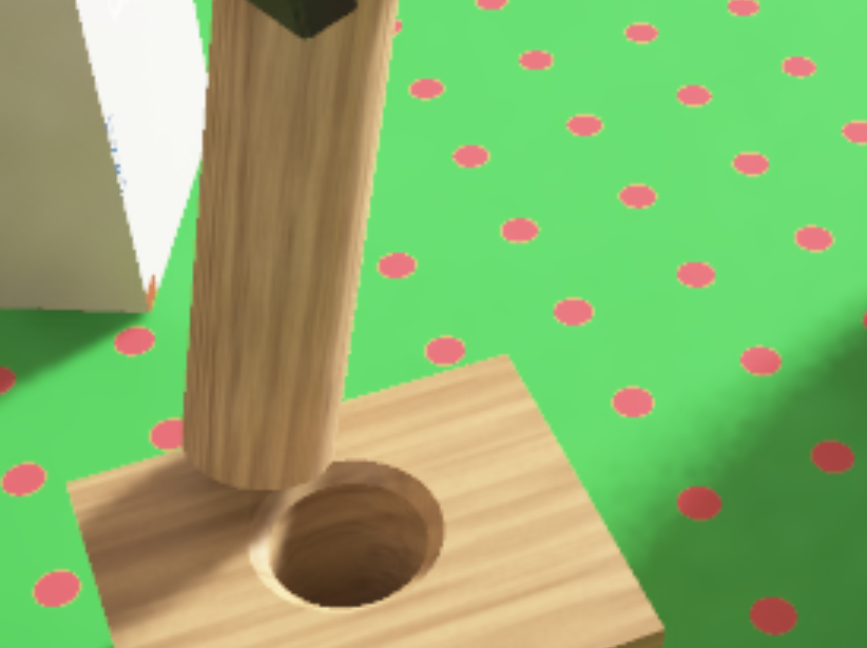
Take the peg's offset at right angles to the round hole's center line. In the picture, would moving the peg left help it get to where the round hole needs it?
No

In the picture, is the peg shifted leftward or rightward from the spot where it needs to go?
It's shifted leftward.

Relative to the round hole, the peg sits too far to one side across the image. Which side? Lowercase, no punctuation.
left

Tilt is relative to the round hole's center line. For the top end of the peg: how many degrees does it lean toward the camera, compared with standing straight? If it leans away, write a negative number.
-7°

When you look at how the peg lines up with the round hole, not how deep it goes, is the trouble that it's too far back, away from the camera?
Yes

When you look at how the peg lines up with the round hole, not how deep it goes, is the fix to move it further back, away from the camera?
No

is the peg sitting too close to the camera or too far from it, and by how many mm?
too far from the camera, 9.6 mm

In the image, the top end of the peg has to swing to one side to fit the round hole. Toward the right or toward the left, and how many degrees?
Toward the left, 13°

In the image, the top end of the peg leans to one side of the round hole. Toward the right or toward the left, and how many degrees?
Toward the right, 13°
